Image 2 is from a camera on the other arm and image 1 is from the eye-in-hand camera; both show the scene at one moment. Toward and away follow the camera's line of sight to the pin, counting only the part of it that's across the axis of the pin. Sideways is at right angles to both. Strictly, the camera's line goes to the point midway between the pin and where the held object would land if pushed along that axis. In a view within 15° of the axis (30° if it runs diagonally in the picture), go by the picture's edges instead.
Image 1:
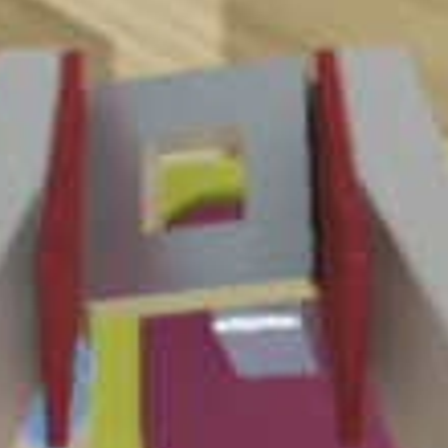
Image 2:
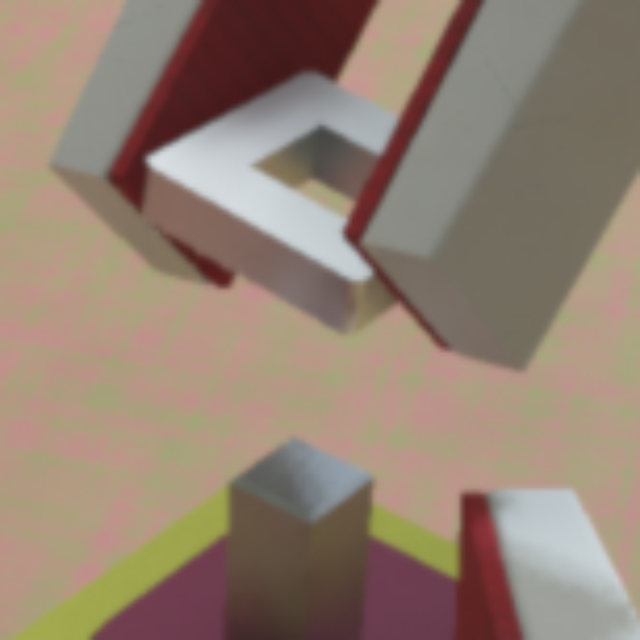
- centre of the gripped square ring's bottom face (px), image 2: (322, 225)
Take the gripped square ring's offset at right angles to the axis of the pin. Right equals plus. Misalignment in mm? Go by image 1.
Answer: -1 mm
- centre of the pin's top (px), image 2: (301, 473)
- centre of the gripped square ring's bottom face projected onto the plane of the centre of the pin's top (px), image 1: (247, 282)
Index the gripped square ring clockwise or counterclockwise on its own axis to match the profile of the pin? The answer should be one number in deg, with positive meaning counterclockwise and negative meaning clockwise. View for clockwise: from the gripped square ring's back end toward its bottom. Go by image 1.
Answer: 0
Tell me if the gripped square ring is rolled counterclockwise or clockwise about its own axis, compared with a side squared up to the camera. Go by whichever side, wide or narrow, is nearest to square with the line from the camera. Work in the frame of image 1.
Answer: clockwise
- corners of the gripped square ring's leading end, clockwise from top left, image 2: (136, 217), (300, 124), (504, 233), (347, 341)
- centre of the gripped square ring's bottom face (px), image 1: (208, 197)
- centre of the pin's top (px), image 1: (255, 282)
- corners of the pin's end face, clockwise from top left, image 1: (217, 250), (290, 244), (293, 316), (219, 321)
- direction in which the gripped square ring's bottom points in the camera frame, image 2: [-0.11, 0.78, 0.62]
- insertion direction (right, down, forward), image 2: [-0.02, 0.83, 0.56]
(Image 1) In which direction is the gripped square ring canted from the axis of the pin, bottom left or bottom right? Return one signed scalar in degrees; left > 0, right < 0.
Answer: -6
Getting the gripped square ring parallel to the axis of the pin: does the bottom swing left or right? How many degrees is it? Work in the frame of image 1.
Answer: left, 6 degrees
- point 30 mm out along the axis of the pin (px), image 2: (316, 199)
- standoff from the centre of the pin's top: 28 mm
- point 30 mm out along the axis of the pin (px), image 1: (213, 189)
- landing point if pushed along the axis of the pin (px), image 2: (308, 477)
